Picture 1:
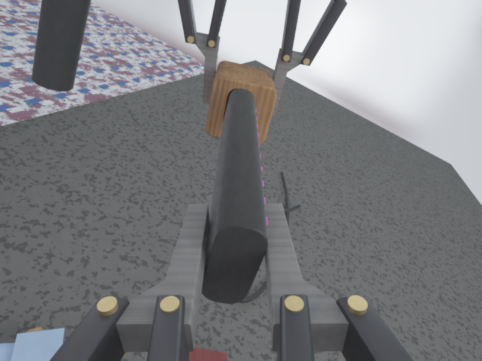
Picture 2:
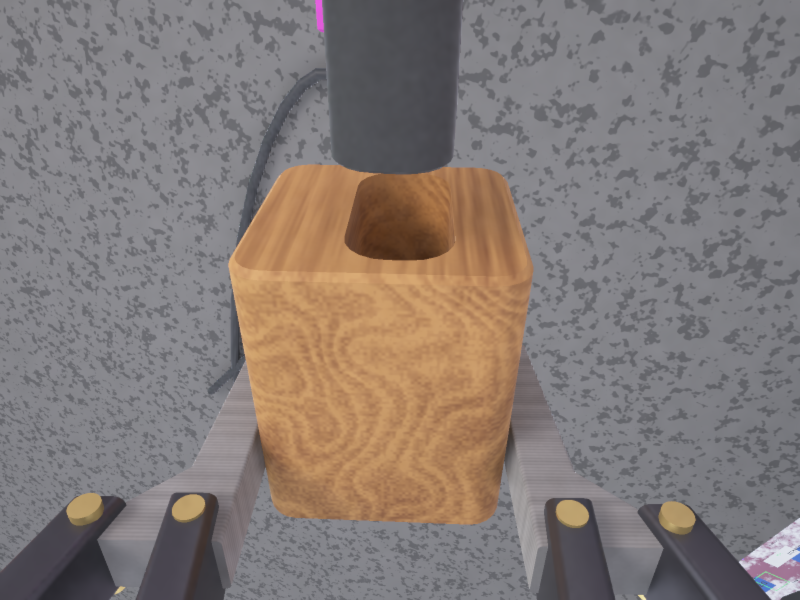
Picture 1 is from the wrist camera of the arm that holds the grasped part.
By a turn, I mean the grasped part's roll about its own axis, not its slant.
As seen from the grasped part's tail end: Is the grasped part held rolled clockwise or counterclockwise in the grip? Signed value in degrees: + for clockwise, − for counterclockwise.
16.1
